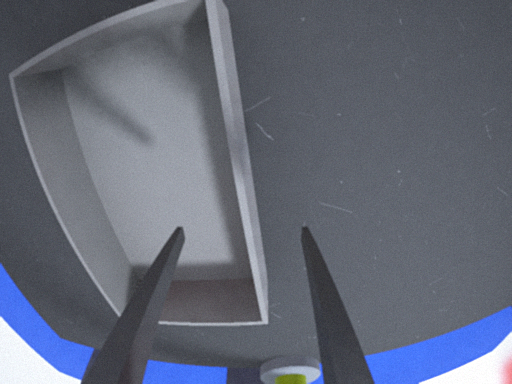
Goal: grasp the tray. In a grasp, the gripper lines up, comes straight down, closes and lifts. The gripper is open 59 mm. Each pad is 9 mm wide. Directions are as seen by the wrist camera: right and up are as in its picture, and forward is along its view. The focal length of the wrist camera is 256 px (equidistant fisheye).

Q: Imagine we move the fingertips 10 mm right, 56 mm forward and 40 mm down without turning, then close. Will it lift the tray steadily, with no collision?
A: Yes.

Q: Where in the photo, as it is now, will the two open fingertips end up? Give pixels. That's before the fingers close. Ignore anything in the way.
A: [220, 273] and [300, 273]

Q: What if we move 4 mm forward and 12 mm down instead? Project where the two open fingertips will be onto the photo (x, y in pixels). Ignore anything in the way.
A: [186, 254] and [299, 254]

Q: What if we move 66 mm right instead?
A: [314, 232] and [413, 227]

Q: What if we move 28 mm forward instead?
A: [196, 225] and [293, 225]

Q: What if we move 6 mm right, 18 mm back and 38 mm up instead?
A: [186, 151] and [322, 149]
